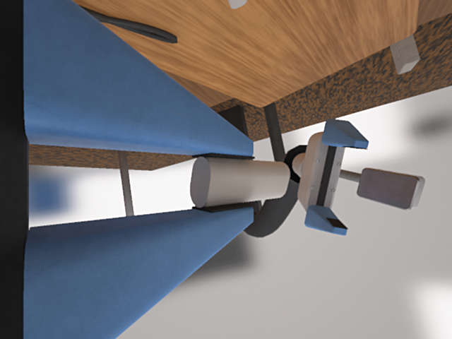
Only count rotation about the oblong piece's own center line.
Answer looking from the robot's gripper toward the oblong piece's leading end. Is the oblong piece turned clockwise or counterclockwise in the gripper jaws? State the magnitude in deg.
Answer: Clockwise, 16°

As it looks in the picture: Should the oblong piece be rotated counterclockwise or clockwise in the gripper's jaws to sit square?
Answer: Counterclockwise

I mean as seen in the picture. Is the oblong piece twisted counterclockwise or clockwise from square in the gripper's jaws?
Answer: Clockwise
